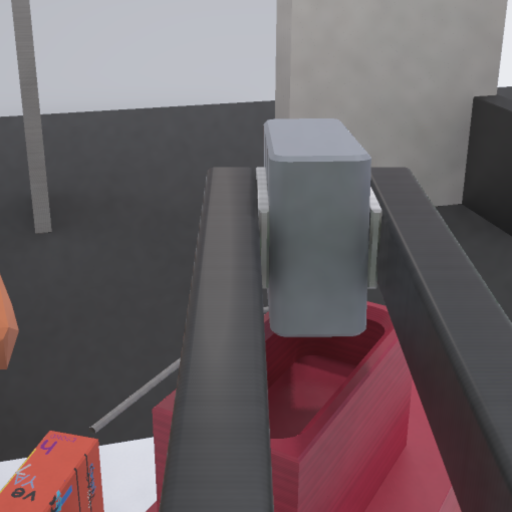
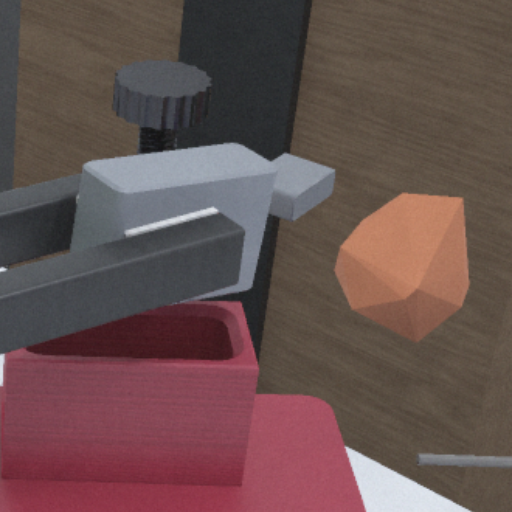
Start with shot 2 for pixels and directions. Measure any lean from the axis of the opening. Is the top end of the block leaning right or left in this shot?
Right.

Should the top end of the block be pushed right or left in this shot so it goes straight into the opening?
Left.

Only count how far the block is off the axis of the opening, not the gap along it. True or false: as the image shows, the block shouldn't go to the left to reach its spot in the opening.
False

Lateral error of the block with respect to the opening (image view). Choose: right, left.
Right

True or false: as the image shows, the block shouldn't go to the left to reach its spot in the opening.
False

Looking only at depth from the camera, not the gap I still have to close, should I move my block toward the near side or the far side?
Toward the near side.

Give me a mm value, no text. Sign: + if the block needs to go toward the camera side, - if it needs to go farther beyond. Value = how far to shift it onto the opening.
1.7

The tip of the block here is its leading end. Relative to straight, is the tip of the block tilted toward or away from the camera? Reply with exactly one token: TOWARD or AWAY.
TOWARD

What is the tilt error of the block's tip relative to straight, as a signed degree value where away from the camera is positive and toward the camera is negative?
-4.3°

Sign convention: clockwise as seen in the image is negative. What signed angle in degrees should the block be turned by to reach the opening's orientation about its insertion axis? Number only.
-30.5

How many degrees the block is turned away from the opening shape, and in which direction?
30.5° counterclockwise
